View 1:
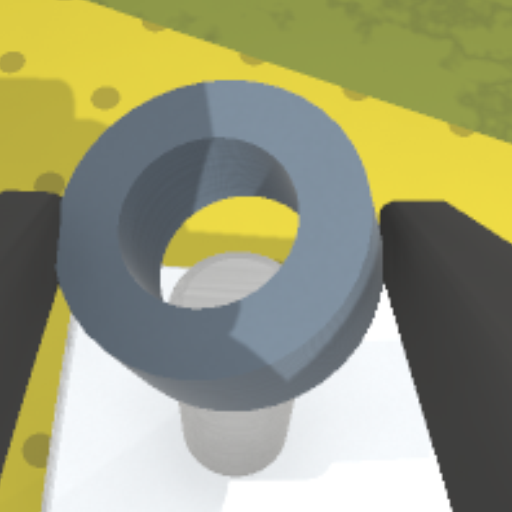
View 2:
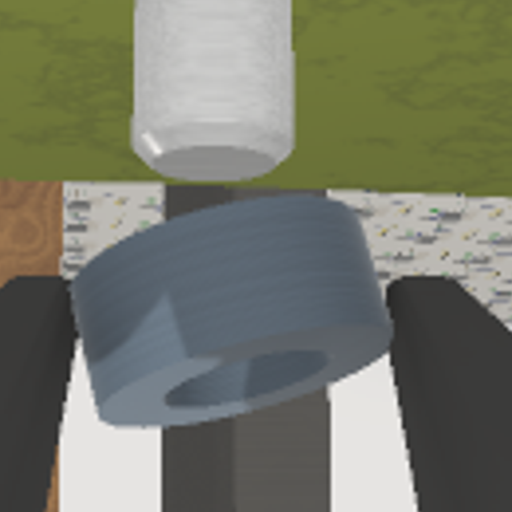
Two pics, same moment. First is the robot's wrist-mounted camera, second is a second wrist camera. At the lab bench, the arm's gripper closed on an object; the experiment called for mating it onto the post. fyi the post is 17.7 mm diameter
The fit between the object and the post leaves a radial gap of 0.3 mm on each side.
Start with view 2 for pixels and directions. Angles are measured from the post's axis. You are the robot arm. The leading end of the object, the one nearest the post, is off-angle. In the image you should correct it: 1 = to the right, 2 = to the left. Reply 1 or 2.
1
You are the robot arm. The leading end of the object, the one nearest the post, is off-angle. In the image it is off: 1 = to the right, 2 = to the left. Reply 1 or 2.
2
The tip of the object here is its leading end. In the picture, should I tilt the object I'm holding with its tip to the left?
No
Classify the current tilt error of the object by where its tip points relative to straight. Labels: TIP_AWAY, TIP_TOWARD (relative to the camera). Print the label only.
TIP_AWAY
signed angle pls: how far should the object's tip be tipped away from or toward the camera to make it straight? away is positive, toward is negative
-6°
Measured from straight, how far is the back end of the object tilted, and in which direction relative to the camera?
6°, toward the camera
